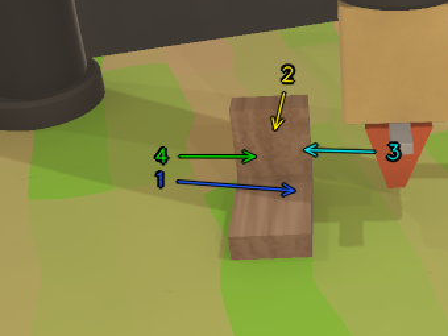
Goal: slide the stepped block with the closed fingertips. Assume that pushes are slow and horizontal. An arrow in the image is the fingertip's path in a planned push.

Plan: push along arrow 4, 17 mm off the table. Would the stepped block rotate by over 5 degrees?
Yes.
